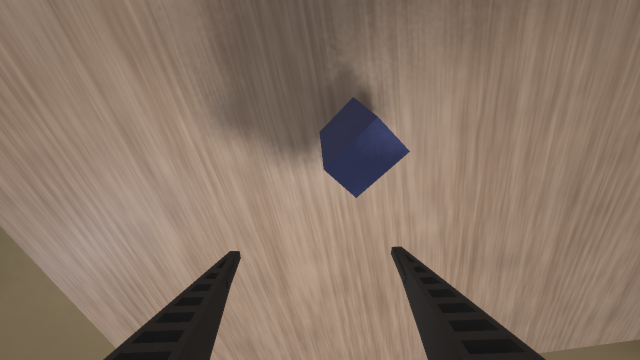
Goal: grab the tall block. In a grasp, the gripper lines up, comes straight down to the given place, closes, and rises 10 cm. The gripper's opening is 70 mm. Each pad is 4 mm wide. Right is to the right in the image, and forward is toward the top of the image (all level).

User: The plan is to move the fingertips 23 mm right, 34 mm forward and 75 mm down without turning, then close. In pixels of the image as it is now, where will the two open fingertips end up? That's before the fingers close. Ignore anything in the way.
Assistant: (297, 137) and (398, 136)

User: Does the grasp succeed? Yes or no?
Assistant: Yes

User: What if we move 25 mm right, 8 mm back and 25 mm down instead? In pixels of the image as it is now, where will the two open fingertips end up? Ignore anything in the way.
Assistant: (297, 233) and (419, 230)

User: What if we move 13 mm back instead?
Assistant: (244, 274) and (387, 270)
